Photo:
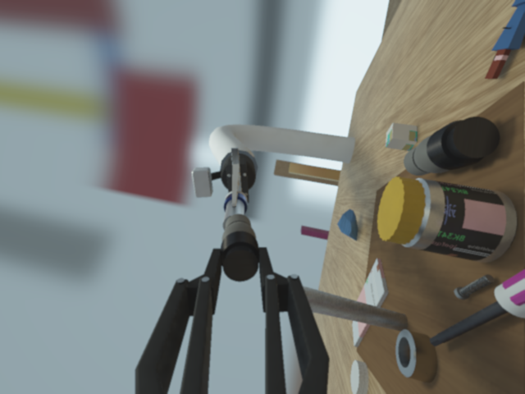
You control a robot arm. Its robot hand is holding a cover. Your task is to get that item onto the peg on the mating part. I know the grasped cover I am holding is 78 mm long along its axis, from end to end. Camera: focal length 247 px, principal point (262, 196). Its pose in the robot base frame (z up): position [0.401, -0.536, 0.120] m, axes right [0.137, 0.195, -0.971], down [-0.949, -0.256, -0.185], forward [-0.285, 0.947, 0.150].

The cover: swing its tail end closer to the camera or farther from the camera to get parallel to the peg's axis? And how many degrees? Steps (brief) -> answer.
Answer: Leading end at (238, 225)
50 mm back along its center line: (239, 248)
If it were straight, that would be at (236, 249)
The difference has a component of 0.5 px closer to the camera
At about 1.03 px/mm, that's 0.5 / 1.03 = 0.5 mm
Its tail end leans asin(0.5 / 50) = 1° that way, so its leading end points farther from the camera
=> 1 degree farther
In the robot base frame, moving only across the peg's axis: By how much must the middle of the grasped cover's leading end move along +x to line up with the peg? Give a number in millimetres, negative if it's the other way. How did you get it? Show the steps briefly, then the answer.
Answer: Move right ≈ -5.2 mm, along [0.02, 0.26, -0.97]
Move farther from the camera ≈ 1.1 mm, along [-1.00, 0.01, -0.02]
x: -5.2 × 0.02 + 1.1 × -1.0 = -1.2 mm
=> -1.2
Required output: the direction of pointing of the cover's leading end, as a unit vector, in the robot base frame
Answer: [-0.01, 0.95, 0.31]
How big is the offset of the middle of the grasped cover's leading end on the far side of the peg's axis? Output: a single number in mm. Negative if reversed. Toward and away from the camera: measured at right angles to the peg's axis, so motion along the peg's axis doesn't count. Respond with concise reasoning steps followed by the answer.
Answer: Leading end at (238, 225), peg at (233, 225)
Gap along the axis ≈ 1.9 mm
Pushed straight on, it lands at (238, 224)
Its miss has a component of 1.0 px closer to the camera
Scale that way ≈ 0.86 px/mm
Offset = 1.0 / 0.86 = 1.2 mm
=> -1.2
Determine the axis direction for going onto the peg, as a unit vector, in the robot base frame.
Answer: [0.00, 0.97, 0.26]
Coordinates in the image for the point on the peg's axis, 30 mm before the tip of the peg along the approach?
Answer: (231, 238)
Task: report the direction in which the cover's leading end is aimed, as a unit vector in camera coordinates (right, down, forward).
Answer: [-0.12, -0.29, 0.95]
